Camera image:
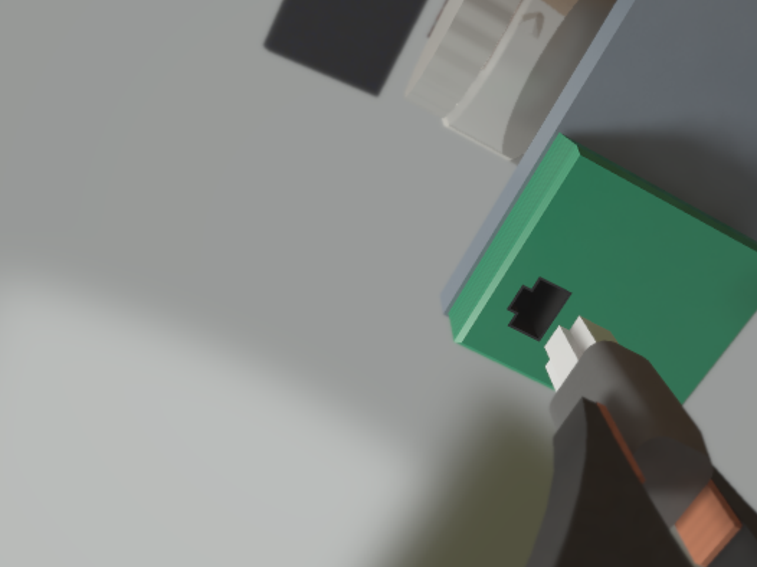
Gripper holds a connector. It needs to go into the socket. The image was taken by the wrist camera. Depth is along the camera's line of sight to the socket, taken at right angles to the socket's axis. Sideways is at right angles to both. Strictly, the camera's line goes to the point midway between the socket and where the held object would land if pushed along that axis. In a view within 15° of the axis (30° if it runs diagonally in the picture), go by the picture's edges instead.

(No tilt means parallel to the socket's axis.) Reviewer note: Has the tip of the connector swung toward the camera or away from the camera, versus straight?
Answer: The tip has swung 2° away from the camera.
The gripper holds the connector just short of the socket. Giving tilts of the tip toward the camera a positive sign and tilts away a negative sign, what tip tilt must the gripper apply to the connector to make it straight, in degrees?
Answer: +2°
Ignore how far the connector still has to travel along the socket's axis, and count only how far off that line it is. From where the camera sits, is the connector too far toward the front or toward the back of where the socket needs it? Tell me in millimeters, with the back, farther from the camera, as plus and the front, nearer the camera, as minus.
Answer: -1.9 mm
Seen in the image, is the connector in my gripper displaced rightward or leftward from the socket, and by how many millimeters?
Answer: Rightward, 3.1 mm
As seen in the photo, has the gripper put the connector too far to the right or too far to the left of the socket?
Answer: It has put it too far to the right.
